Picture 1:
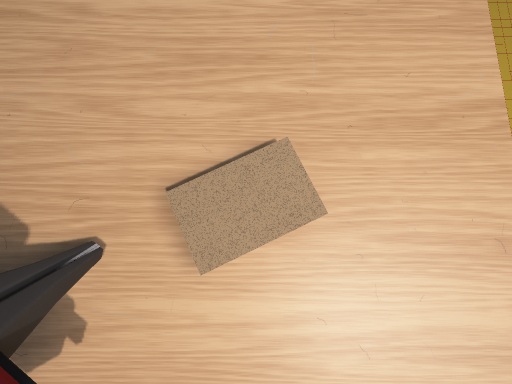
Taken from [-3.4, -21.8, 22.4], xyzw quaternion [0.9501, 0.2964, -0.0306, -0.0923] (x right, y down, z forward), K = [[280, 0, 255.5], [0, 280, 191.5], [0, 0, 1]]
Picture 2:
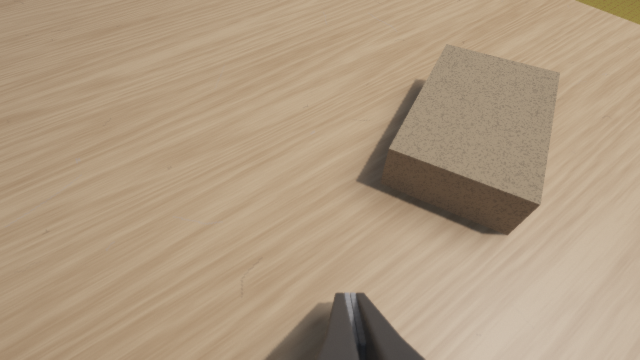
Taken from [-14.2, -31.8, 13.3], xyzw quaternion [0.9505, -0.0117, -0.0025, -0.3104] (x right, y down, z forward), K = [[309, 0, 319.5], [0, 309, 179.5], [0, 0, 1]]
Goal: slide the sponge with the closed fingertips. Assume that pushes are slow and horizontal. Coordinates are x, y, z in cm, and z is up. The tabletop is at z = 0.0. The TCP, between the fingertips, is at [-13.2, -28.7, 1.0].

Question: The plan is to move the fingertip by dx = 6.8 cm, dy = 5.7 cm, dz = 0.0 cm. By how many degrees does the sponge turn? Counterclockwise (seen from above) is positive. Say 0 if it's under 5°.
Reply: 11

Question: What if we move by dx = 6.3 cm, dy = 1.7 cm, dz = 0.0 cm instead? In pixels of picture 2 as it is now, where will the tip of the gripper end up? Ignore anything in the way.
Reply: [496, 257]

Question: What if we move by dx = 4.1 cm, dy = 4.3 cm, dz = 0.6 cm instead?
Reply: [433, 199]

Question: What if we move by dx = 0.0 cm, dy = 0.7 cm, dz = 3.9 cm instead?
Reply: [356, 245]
